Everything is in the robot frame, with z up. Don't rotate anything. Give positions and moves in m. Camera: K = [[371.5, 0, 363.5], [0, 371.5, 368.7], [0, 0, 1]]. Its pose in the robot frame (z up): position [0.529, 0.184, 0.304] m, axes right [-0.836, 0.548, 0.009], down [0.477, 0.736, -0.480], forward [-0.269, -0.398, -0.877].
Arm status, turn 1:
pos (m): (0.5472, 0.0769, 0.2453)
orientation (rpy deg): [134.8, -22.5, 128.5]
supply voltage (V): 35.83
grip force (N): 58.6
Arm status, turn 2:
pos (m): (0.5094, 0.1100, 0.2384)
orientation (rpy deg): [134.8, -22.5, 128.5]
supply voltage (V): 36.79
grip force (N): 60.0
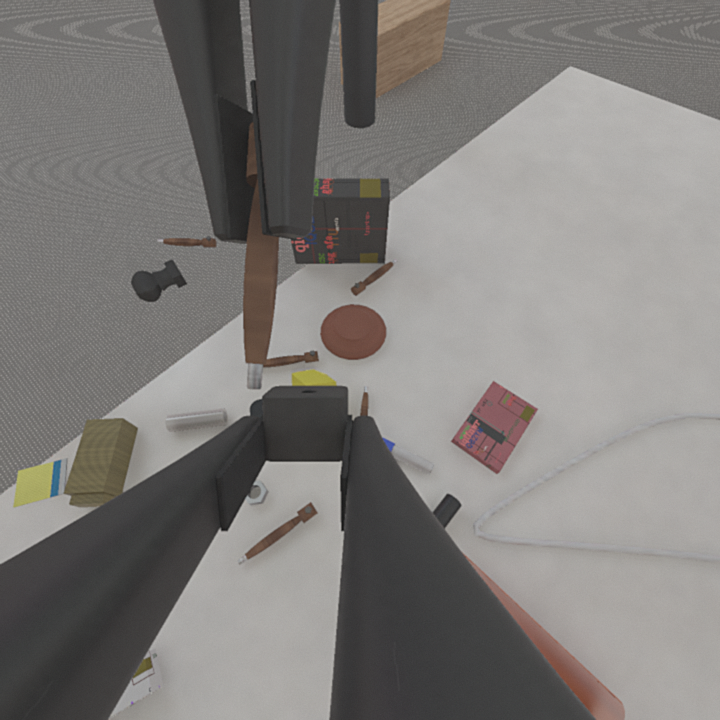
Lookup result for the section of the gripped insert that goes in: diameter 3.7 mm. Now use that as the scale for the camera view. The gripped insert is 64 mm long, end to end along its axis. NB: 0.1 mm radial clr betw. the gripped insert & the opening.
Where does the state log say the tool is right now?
(0.5094, 0.1100, 0.2384)
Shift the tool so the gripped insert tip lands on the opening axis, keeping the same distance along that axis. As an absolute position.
(0.4981, 0.1180, 0.2392)
